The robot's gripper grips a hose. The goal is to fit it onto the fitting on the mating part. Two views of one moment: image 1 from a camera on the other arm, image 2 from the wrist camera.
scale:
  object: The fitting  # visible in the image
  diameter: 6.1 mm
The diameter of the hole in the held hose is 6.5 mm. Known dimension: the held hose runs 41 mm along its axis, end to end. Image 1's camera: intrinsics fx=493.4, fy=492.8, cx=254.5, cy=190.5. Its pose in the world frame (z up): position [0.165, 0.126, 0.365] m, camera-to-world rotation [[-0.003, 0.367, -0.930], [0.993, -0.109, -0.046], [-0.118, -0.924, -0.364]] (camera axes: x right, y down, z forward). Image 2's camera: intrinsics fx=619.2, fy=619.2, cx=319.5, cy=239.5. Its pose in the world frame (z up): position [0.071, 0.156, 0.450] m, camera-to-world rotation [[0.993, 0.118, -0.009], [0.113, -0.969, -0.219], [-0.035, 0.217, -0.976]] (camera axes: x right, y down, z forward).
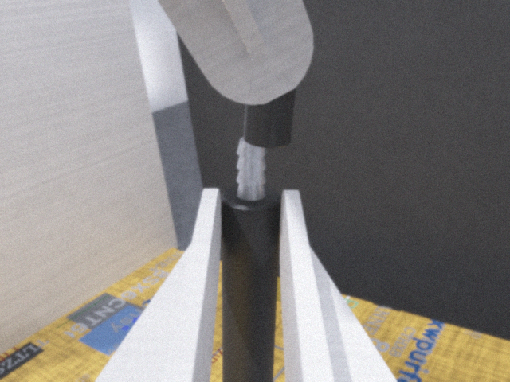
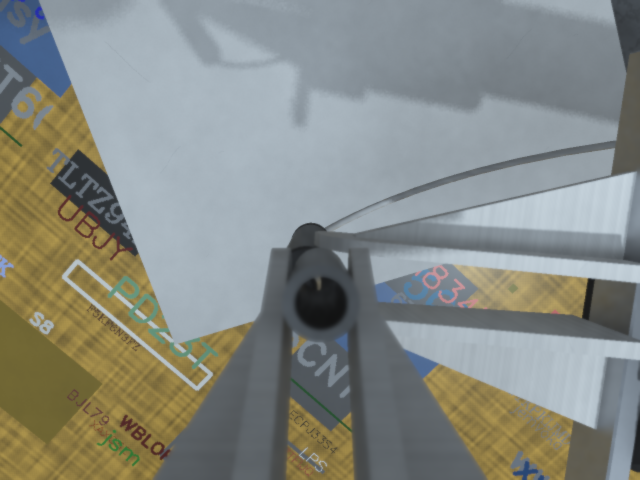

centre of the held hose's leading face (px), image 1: (266, 141)
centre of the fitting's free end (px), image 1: (252, 139)
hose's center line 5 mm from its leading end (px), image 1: (268, 116)
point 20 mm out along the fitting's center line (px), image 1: (253, 36)
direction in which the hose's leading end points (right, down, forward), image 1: [-0.07, 0.92, 0.39]
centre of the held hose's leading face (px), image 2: (319, 272)
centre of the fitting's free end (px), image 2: (304, 286)
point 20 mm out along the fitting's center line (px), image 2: (302, 307)
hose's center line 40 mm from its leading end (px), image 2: (321, 302)
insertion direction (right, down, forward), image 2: [0.00, -0.08, 1.00]
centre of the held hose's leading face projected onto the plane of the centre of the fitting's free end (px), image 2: (319, 272)
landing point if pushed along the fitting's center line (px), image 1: (266, 143)
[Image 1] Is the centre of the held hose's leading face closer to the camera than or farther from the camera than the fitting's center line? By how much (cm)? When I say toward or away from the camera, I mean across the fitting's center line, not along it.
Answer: closer, 0.23 cm
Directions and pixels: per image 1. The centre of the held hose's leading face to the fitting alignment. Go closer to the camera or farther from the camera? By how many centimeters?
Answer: farther, 0.23 cm
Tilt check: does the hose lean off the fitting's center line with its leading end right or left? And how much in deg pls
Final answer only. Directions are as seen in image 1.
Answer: left, 3 degrees
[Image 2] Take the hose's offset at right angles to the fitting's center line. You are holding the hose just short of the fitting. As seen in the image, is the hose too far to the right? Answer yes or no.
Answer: Yes
